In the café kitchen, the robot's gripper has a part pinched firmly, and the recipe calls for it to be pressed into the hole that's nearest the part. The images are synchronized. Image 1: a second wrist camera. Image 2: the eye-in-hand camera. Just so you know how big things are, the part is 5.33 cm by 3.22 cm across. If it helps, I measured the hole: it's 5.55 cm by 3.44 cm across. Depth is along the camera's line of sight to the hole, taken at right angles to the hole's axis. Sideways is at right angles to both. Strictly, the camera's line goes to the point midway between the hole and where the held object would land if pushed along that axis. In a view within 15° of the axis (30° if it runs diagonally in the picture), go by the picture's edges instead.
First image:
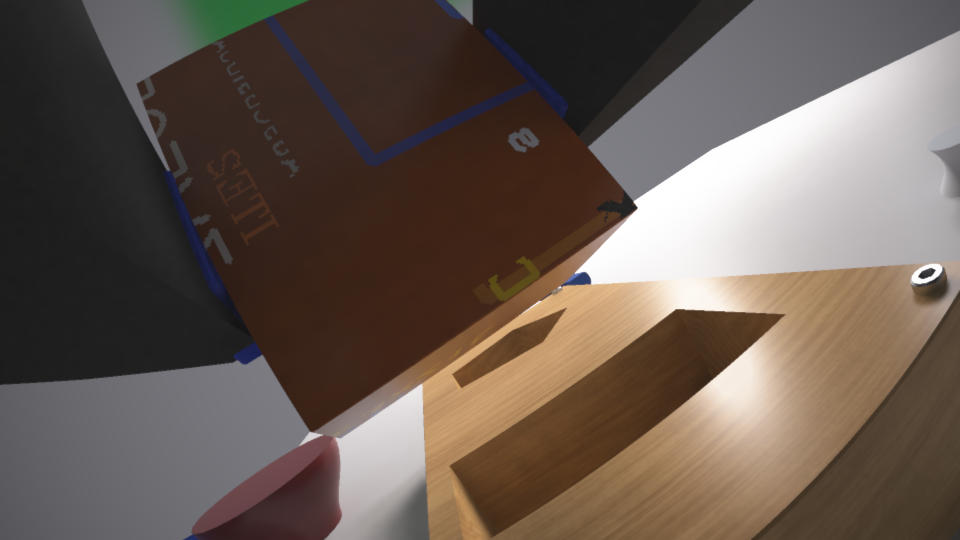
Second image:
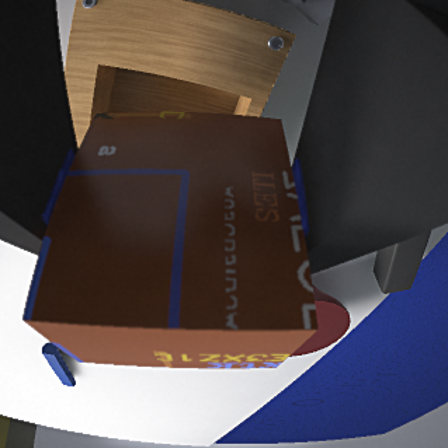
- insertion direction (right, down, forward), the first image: [0.53, 0.85, 0.03]
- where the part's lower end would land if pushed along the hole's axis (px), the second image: (191,129)
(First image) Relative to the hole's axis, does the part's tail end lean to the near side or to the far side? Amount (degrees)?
far side, 12°
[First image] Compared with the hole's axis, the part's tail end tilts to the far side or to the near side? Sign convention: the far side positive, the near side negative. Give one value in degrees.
12
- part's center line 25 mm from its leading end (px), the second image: (179,214)
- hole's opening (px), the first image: (600,405)
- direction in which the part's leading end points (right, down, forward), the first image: [0.59, 0.79, -0.18]
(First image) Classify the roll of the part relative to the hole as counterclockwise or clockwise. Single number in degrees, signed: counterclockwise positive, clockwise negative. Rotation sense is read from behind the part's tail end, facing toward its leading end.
13
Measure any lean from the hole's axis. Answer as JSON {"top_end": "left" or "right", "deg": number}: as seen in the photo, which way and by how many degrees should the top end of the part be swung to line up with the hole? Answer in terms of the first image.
{"top_end": "right", "deg": 5}
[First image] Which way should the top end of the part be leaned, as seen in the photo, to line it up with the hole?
Right
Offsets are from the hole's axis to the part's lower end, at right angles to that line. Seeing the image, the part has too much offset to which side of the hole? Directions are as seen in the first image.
The left
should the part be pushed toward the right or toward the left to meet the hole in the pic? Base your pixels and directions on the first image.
toward the right
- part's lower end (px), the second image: (186,154)
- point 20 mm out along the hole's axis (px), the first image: (537,302)
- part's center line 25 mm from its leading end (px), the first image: (385,212)
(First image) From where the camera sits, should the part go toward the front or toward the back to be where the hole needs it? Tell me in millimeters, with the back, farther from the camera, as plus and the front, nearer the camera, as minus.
+1 mm
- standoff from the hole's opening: 21 mm
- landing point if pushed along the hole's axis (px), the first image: (544,442)
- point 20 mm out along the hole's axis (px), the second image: (154,144)
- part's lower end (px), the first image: (475,337)
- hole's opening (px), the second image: (163,121)
